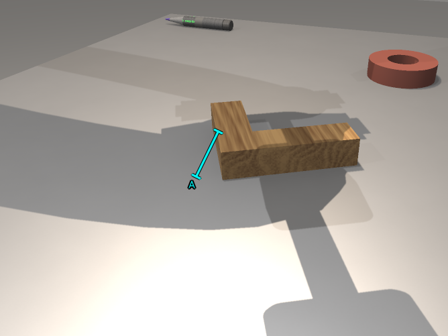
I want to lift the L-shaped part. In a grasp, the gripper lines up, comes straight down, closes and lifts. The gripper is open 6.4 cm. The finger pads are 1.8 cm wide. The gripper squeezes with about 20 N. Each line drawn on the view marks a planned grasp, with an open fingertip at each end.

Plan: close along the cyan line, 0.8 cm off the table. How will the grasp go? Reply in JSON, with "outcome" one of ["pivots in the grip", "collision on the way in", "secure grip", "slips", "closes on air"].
{"outcome": "collision on the way in"}
